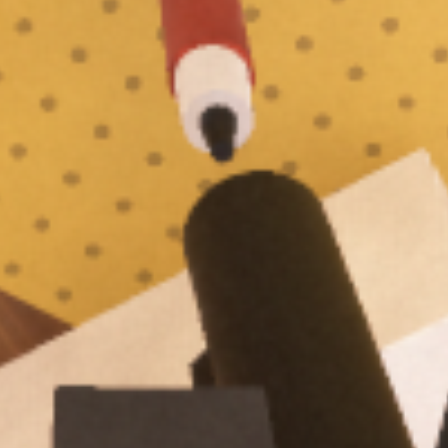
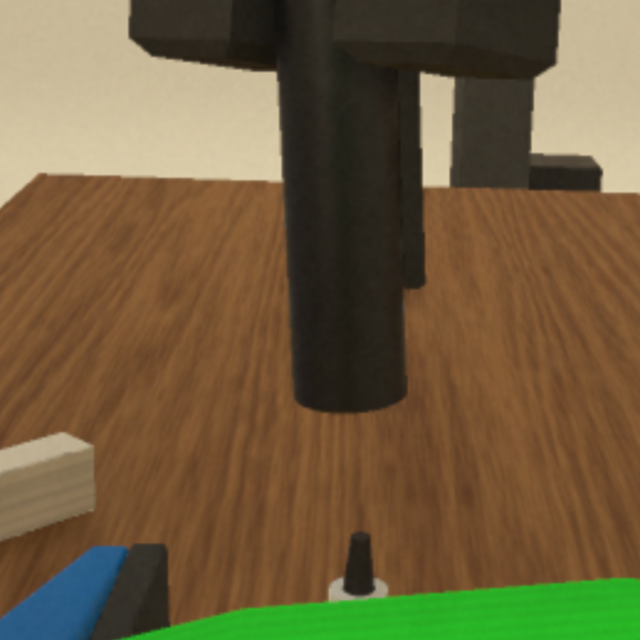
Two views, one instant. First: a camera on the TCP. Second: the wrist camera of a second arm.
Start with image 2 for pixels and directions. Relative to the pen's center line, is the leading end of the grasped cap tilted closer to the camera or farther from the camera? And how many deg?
closer, 1.3 deg
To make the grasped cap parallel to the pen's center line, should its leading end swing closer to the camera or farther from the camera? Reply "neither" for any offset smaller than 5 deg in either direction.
neither
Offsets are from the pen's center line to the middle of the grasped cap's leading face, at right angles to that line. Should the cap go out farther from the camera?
No
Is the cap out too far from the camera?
Yes
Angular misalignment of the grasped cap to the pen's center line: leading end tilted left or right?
right
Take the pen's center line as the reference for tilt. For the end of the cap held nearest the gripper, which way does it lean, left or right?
left
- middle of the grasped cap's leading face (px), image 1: (255, 235)
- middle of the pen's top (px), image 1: (222, 152)
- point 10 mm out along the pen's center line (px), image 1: (229, 202)
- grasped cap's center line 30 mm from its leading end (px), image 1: (316, 431)
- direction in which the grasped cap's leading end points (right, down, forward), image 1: [0.00, -0.59, 0.80]
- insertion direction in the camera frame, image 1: [0.07, -0.61, 0.79]
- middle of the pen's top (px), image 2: (360, 535)
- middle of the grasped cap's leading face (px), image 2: (350, 396)
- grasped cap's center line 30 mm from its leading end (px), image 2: (339, 124)
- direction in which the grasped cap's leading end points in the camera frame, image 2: [0.03, 0.98, 0.22]
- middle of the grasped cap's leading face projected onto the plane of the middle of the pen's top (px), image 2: (346, 532)
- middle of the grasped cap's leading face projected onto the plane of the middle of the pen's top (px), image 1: (241, 150)
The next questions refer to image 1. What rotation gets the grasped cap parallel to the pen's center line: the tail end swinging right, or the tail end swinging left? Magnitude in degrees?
left, 4.2 deg
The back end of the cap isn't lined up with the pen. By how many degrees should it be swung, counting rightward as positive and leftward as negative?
-4.2°
